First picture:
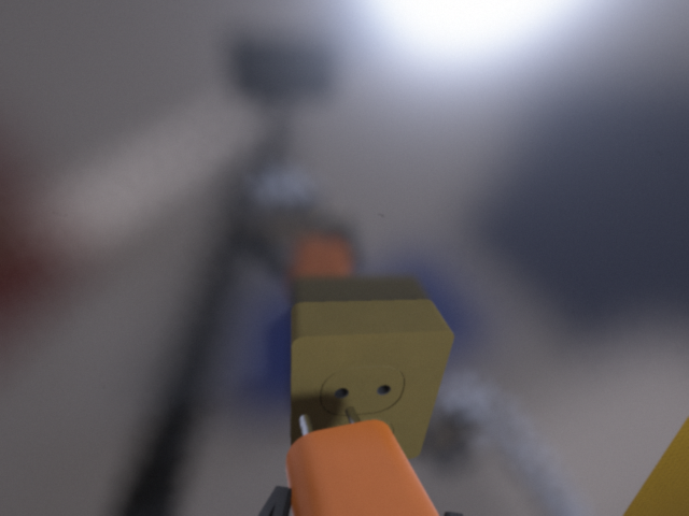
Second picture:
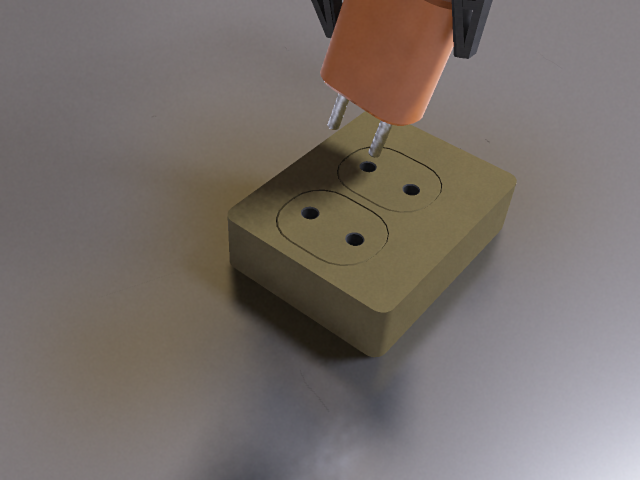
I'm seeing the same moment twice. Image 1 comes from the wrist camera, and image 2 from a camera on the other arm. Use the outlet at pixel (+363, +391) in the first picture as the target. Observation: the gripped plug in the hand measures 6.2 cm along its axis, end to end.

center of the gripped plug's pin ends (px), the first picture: (327, 414)
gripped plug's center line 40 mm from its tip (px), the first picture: (359, 506)
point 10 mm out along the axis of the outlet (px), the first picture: (367, 411)
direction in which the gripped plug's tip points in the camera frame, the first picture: [-0.30, -0.25, 0.92]
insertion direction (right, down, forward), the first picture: [-0.16, -0.46, 0.87]
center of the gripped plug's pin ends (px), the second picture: (352, 141)
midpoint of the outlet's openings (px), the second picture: (389, 177)
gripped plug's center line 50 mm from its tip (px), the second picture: (402, 12)
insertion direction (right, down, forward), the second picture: [-0.06, 0.71, 0.71]
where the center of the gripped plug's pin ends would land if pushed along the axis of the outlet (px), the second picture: (351, 160)
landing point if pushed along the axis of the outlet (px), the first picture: (325, 396)
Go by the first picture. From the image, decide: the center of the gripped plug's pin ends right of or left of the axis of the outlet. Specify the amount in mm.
left, 16.4 mm
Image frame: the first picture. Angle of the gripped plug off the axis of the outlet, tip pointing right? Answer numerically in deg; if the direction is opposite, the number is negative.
-10
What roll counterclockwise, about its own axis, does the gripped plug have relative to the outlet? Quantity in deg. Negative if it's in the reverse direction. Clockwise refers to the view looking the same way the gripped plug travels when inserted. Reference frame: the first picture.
0
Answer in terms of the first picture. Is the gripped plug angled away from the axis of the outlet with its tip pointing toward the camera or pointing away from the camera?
away
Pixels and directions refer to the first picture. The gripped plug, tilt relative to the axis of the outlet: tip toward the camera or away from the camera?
away
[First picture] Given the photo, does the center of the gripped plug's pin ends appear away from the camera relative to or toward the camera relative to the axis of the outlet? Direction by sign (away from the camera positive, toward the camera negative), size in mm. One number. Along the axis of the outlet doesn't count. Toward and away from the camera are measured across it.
-2.2
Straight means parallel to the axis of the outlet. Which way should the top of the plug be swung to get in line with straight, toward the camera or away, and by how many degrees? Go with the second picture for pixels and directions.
Toward the camera, 7°
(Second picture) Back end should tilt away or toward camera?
toward
